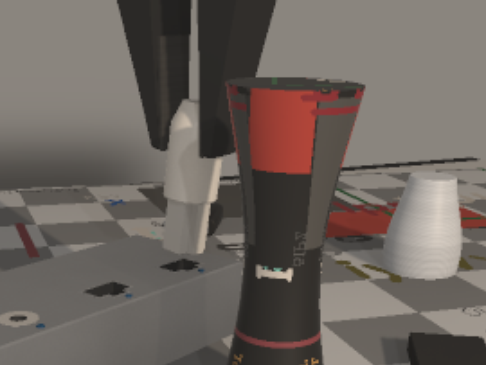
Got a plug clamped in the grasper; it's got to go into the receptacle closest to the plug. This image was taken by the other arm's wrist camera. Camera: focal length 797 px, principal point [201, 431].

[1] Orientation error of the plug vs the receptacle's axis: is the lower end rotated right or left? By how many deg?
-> Left, 6 degrees

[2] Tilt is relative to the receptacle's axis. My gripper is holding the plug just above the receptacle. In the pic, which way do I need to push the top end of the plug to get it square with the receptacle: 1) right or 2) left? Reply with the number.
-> 2

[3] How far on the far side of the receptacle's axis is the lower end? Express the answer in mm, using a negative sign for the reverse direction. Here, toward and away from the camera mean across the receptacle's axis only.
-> 0.6

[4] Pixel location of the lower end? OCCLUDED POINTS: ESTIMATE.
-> [183, 249]

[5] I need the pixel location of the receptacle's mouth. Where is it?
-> [179, 265]

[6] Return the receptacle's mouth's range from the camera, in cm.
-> 24.4 cm

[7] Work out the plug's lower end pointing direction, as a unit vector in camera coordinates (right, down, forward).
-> [-0.13, 0.88, 0.47]

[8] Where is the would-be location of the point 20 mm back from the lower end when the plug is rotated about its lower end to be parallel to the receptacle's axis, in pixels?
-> [184, 180]

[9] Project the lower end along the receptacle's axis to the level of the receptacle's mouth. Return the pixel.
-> [183, 264]

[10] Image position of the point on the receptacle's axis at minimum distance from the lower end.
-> [179, 250]

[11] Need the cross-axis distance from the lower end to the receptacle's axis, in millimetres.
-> 1.3 mm
